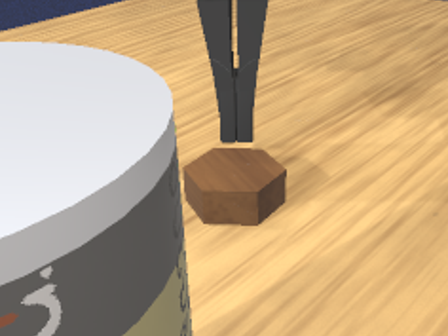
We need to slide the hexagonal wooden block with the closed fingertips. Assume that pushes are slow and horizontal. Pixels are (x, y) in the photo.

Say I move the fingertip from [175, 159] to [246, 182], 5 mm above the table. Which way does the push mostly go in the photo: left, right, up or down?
right

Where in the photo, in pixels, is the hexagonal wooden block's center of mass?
[234, 184]

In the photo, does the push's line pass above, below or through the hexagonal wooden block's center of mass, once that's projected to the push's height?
Above it

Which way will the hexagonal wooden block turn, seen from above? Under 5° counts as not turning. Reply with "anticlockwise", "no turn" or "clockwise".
clockwise
